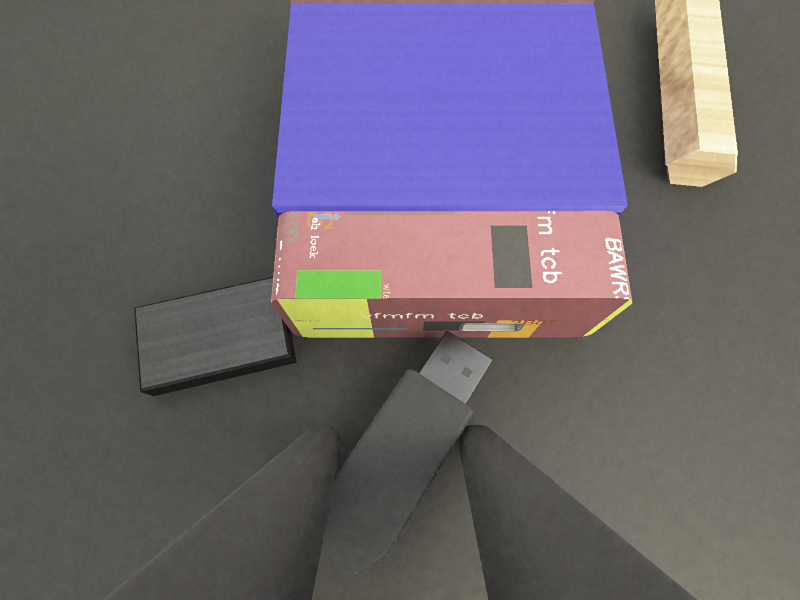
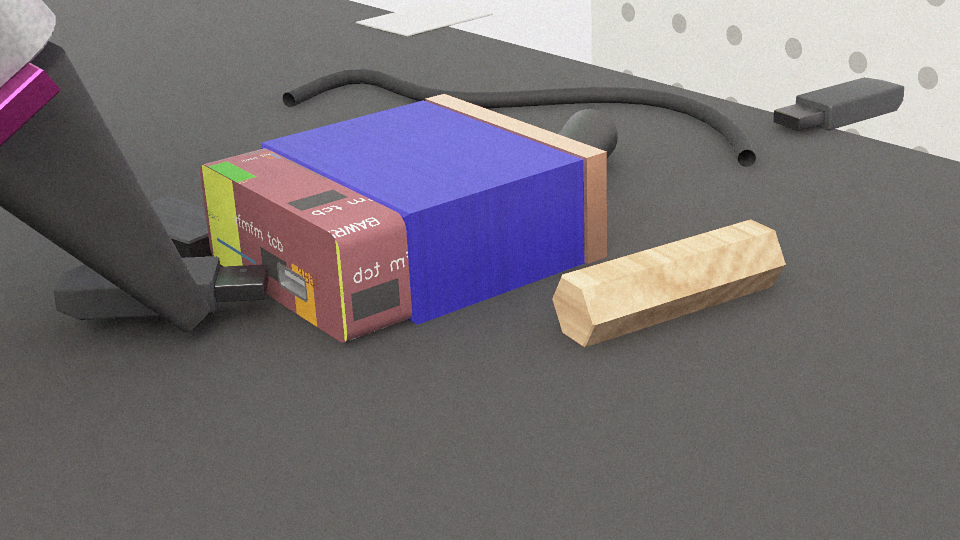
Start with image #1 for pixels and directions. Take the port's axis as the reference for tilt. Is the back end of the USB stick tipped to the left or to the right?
left
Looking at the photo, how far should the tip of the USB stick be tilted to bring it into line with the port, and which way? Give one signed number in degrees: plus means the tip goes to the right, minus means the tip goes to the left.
-33°
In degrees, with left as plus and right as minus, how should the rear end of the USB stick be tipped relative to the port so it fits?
-33°
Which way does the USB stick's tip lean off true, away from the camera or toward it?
Away
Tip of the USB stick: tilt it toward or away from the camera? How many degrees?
Toward, 7°
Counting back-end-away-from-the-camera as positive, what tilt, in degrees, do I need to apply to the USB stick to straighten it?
7 degrees
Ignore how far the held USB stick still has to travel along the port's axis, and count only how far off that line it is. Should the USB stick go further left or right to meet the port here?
right
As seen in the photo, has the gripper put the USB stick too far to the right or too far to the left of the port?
It has put it too far to the left.
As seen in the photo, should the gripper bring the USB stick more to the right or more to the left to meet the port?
It should bring it more to the right.
